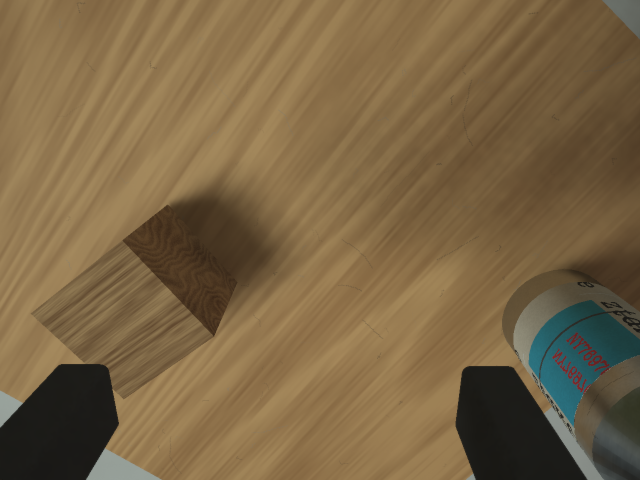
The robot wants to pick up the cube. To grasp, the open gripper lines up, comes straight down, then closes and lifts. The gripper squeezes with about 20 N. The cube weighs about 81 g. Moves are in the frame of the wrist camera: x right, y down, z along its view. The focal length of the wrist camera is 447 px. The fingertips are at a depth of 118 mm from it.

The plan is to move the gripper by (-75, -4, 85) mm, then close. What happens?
It's held firmly, and lifts cleanly.

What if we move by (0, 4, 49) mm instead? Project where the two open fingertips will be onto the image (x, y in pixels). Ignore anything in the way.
(174, 363) and (417, 364)

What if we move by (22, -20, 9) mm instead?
(206, 317) and (526, 318)
